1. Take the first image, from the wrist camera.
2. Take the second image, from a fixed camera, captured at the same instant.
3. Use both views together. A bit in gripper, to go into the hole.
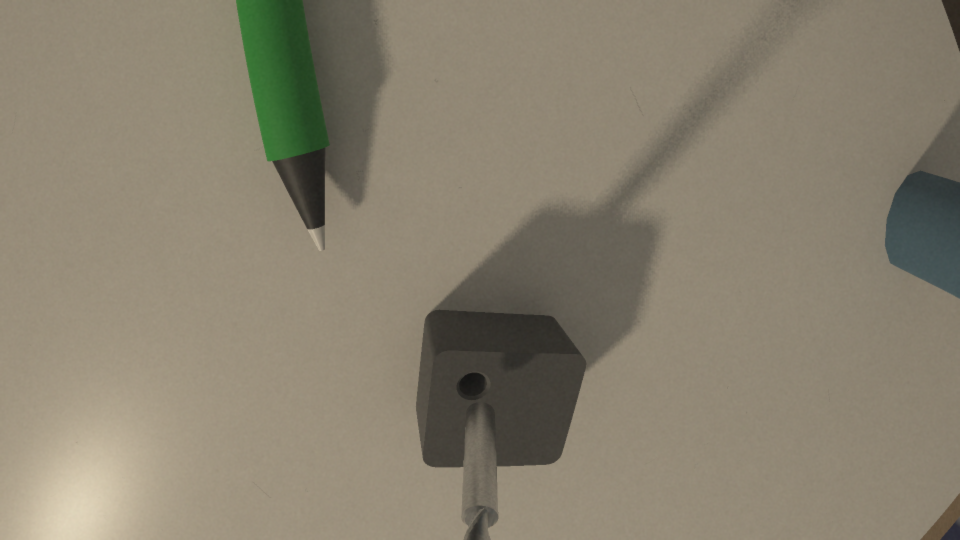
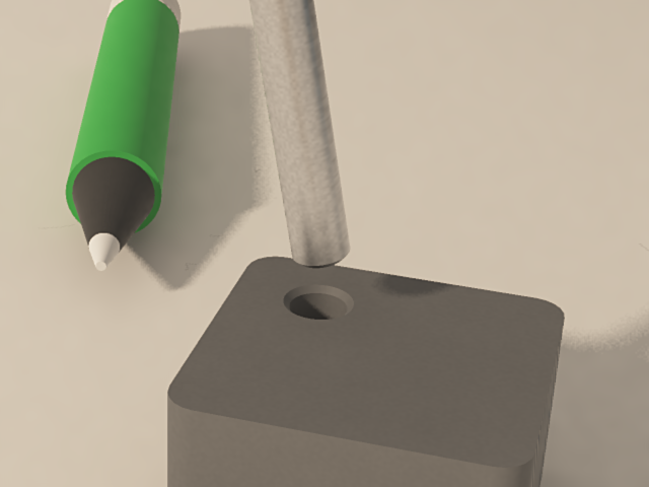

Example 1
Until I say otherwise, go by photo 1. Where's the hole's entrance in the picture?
[473, 386]
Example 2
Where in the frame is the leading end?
[480, 412]
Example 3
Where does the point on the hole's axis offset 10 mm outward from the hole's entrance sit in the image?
[479, 405]
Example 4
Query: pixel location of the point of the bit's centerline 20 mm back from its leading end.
[480, 458]
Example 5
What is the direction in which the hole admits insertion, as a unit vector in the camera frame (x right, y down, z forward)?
[-0.18, -0.34, 0.92]
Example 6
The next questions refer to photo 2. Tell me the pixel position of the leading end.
[321, 256]
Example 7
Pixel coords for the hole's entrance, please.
[318, 301]
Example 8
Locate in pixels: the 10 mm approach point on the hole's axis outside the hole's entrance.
[322, 240]
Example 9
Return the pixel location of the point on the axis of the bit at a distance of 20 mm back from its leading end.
[301, 124]
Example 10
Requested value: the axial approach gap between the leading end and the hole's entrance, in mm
9.0
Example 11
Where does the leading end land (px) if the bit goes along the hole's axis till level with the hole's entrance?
[318, 313]
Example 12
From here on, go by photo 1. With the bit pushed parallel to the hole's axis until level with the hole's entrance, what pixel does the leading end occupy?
[474, 394]
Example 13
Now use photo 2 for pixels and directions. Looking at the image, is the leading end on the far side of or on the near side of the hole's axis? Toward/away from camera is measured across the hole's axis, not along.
Near side
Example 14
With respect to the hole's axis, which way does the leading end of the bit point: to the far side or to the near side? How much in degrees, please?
0°
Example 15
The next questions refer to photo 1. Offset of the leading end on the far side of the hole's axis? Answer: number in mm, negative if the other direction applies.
3.2
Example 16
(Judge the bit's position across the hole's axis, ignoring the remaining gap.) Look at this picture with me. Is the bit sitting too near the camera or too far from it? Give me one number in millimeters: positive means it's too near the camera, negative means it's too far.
-3.2 mm
